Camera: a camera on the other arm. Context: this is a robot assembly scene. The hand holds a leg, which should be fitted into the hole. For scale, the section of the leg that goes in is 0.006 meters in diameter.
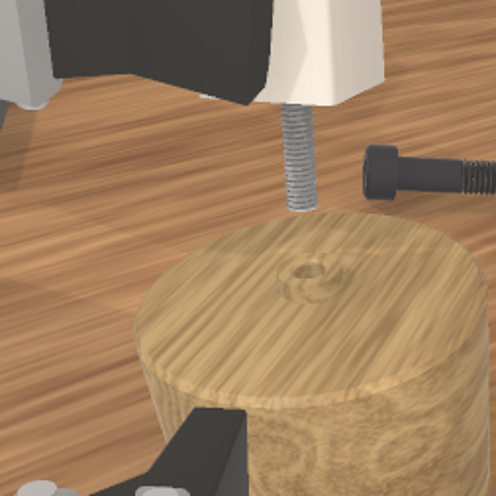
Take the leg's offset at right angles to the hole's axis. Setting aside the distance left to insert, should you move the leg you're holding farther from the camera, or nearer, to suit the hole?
Nearer
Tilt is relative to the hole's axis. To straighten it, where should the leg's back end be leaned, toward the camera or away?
It should be leaned toward the camera.
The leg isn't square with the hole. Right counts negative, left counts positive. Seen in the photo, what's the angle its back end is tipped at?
-5.3°
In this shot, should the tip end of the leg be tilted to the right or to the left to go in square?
It should be tilted to the right.
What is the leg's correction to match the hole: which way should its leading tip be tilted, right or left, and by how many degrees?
Right, 5.3 degrees
